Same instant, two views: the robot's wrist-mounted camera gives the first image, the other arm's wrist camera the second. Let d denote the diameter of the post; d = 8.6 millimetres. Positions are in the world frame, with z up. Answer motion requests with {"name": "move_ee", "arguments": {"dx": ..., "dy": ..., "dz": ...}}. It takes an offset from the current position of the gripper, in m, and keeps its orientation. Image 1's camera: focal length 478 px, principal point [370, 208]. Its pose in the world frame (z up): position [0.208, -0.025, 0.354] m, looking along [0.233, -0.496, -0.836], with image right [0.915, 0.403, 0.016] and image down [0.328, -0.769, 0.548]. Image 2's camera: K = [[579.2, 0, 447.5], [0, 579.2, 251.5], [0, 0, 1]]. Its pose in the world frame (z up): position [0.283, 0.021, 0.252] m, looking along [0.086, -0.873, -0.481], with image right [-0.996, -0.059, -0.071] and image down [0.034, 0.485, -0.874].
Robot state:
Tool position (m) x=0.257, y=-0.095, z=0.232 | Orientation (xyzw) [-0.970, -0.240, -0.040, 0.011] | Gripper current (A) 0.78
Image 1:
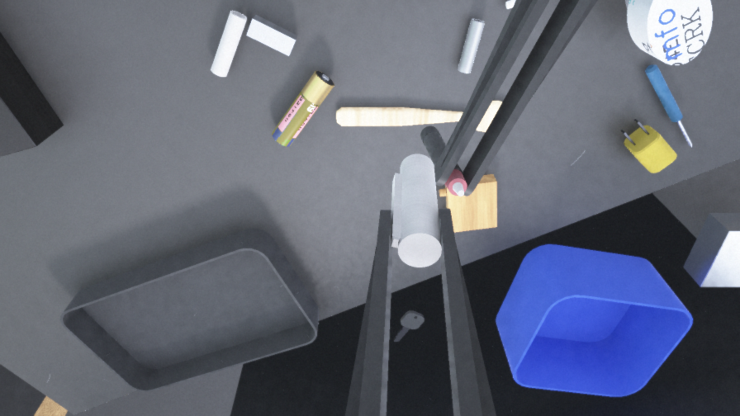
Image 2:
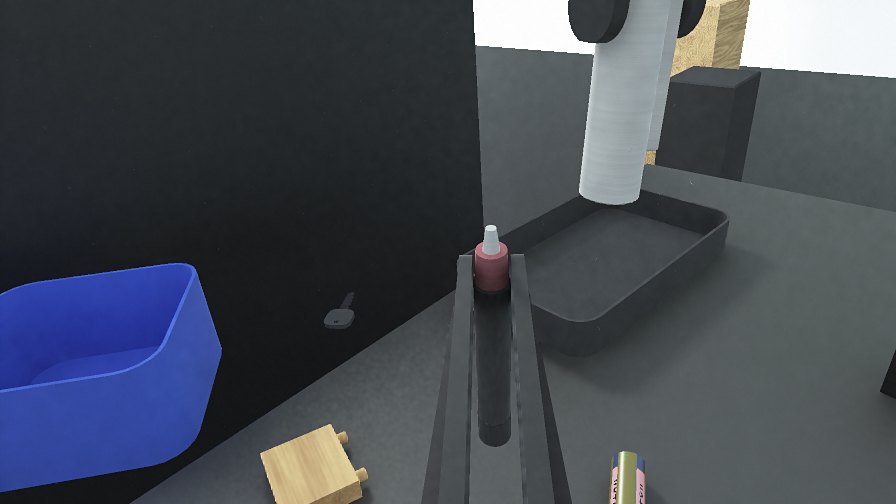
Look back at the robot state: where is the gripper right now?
x=0.257, y=-0.095, z=0.232
